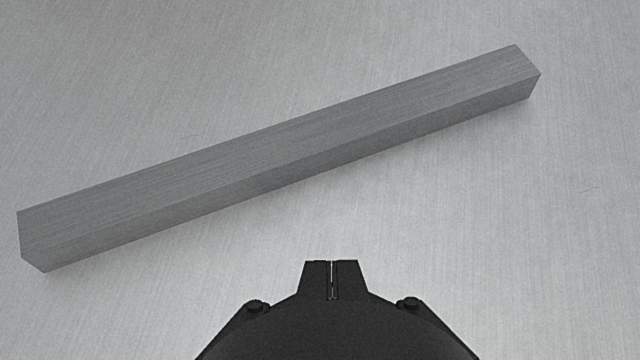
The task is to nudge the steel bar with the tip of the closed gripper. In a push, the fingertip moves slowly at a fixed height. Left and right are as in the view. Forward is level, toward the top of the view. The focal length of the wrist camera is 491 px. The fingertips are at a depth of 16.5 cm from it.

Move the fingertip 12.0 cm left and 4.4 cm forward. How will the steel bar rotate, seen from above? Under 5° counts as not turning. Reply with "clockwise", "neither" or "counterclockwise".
clockwise
